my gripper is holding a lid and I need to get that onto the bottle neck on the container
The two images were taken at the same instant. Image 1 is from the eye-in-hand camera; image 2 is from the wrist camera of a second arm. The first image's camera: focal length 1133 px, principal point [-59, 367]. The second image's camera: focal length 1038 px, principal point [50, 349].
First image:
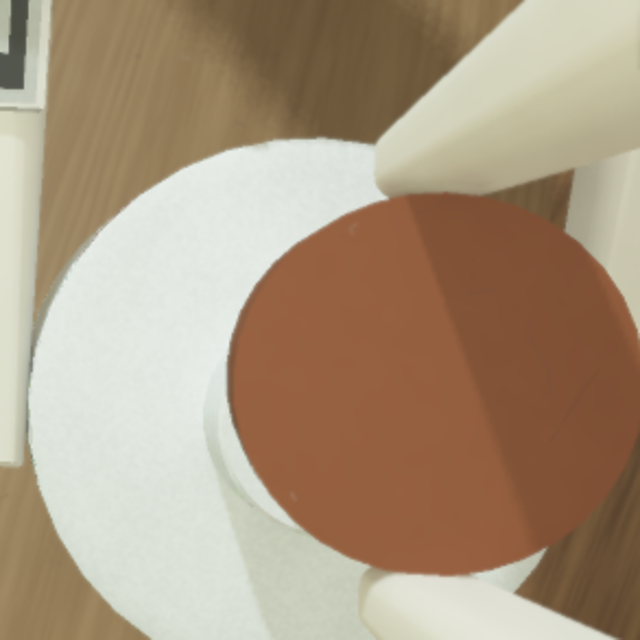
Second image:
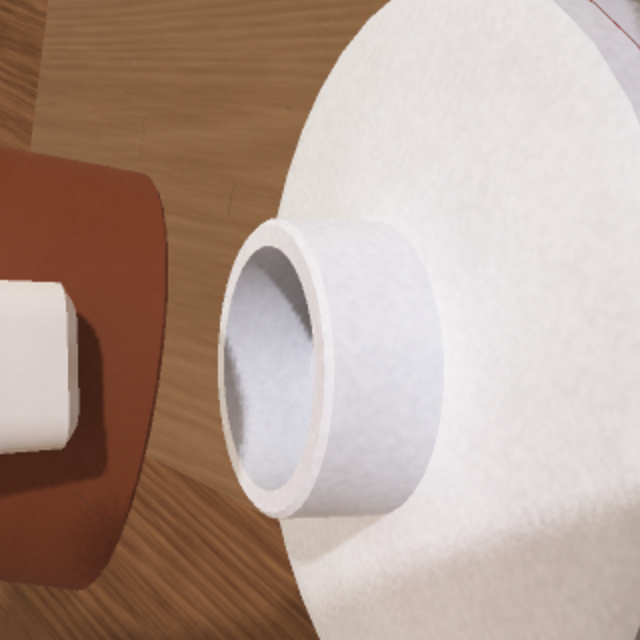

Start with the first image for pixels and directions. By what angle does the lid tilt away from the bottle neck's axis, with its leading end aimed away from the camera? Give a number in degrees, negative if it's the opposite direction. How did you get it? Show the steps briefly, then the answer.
If it were straight, the lid would be seen about 20° from end-on
It's seen about 11° from end-on
Its rear end leans 20 - 11 = 9° nearer to the camera, so its leading end points further from the camera
=> 9
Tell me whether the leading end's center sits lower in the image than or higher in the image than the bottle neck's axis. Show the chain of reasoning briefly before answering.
Leading end at [399, 377], bottle neck at [337, 424]
Gap along the axis ≈ 15.2 mm
Pushed straight on, it lands at [348, 370]
Its miss has a component of 55.5 px toward the top of the picture
Scale that way ≈ 9.26 px/mm
Offset = 55.5 / 9.26 = 6.0 mm
=> Higher
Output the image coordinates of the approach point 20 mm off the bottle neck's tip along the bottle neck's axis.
[405, 445]
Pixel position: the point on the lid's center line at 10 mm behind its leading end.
[423, 383]
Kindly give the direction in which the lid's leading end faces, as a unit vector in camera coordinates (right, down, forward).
[0.20, -0.04, 0.98]
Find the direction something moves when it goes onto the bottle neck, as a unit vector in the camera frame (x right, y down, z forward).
[0.04, -0.05, 1.00]
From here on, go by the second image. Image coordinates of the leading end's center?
[105, 380]
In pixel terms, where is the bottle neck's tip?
[264, 368]
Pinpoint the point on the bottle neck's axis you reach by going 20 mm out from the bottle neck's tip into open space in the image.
[32, 368]
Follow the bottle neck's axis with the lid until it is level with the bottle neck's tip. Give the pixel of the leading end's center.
[291, 379]
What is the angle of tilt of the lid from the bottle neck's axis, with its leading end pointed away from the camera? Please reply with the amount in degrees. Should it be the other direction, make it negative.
0
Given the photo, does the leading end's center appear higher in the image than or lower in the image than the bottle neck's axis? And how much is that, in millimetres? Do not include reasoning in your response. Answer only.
Lower, 0.9 mm
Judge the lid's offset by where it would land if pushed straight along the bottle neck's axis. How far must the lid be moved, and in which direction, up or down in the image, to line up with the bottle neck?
0.9 mm up
